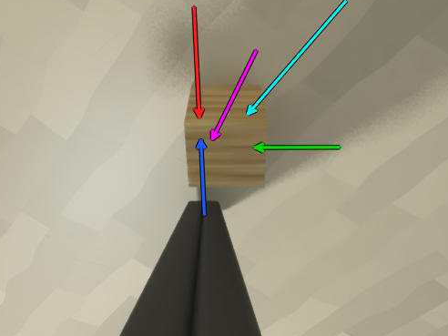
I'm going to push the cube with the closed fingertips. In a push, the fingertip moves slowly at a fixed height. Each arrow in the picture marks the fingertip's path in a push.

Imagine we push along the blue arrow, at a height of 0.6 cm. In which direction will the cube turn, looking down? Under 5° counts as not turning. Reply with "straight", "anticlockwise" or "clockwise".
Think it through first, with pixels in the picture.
The push goes from (204, 214) to (200, 140).
In the picture, it goes mostly up.
The center of mass is at (226, 133). Projected to the push's height, it's at (226, 123).
The push's line passes left of the center of mass.
Pushing up, left of the center of mass, turns it clockwise.
Answer: clockwise
